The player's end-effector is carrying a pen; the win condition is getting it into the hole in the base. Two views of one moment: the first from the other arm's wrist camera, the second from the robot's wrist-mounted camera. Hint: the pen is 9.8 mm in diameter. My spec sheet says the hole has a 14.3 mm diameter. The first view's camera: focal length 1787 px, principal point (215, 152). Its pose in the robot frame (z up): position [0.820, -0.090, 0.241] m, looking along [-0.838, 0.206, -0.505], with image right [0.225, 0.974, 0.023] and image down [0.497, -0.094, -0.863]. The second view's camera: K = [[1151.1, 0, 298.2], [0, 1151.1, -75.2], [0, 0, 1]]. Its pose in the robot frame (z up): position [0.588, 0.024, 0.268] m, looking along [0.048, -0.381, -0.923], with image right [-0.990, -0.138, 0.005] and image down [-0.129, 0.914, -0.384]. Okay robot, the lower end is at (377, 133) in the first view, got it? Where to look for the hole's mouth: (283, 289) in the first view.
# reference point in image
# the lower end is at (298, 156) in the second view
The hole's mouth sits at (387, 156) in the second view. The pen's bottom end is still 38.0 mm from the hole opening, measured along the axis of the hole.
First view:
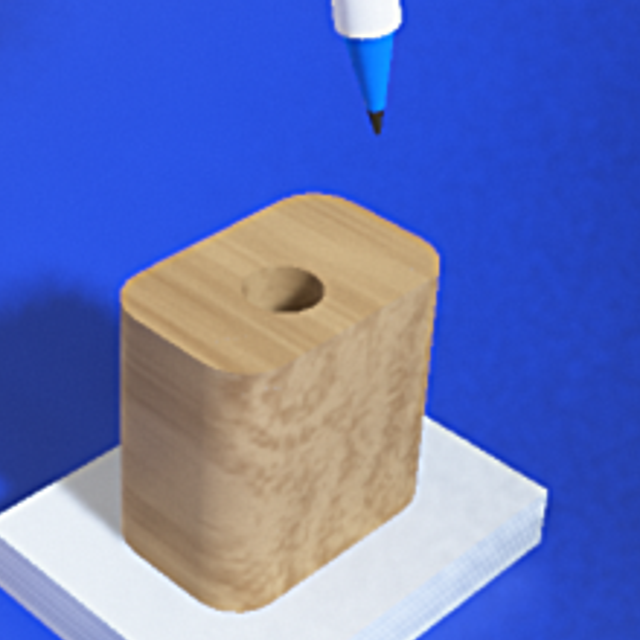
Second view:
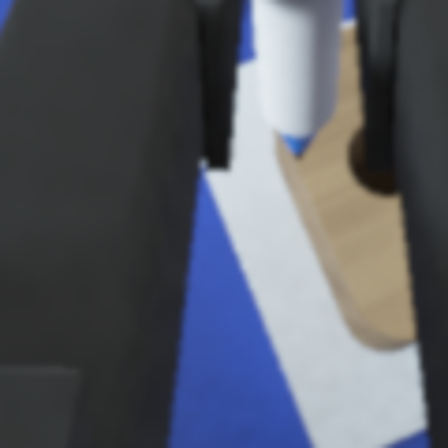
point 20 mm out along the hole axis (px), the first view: (288, 189)
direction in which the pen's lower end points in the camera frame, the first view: [0.13, 0.82, 0.55]
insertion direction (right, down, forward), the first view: [-0.02, 0.86, 0.51]
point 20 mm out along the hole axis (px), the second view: (396, 131)
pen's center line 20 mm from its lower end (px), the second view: (298, 100)
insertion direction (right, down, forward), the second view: [0.00, 0.38, 0.92]
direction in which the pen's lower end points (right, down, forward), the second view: [0.00, 0.53, 0.85]
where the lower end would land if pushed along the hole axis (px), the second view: (297, 200)
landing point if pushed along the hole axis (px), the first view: (361, 331)
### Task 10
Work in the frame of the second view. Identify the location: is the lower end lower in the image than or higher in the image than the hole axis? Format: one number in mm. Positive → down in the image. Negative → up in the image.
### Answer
8
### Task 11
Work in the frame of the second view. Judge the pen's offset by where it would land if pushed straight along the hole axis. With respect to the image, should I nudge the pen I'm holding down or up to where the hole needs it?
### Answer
up
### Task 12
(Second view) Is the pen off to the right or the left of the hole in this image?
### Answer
The left
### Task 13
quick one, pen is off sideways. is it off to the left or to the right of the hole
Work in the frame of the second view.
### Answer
to the left
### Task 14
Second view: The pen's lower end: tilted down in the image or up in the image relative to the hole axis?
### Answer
down
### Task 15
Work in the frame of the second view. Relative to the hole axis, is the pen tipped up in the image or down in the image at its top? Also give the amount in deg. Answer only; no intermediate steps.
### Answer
up, 9°
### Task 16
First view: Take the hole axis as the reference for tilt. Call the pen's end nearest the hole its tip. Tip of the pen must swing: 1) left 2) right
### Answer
1
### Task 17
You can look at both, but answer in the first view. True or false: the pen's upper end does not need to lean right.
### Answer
false
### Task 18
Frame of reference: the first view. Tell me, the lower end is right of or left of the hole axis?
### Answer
right
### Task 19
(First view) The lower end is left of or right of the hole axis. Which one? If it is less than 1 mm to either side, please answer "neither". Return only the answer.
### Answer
right
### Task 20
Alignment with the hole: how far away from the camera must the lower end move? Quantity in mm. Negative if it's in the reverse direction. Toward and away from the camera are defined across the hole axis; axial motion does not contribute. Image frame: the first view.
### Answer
11
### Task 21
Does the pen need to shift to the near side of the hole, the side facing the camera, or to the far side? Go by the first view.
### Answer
far
